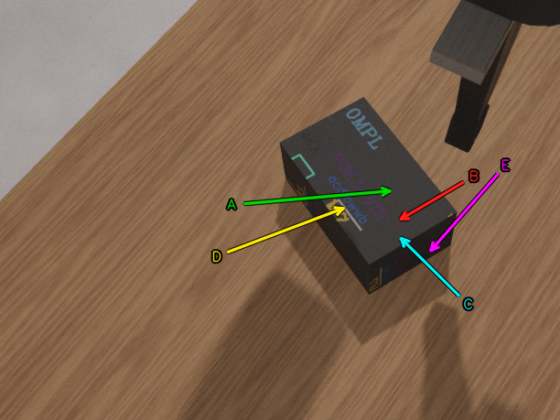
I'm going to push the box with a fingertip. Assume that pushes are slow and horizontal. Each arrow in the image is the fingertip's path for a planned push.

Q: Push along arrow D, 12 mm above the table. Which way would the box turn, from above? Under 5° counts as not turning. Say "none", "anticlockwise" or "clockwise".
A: none
